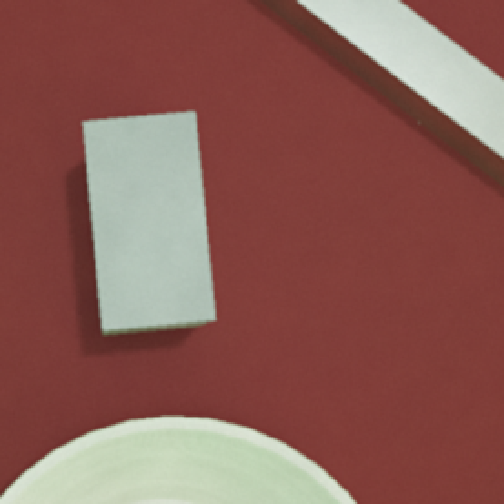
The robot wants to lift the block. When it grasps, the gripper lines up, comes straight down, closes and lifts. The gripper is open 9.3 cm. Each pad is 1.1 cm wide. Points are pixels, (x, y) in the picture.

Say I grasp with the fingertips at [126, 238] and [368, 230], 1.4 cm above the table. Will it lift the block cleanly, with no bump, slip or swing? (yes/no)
no
